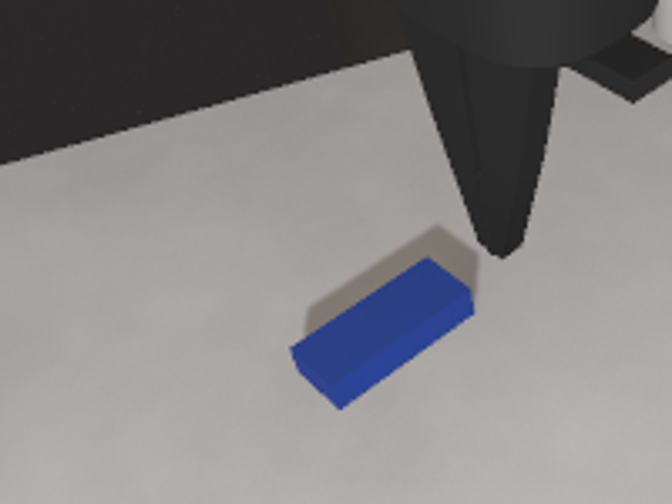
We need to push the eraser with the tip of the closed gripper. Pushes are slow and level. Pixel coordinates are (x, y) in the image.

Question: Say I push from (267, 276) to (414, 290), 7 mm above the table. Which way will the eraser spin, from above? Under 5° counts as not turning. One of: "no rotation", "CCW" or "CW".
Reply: CW
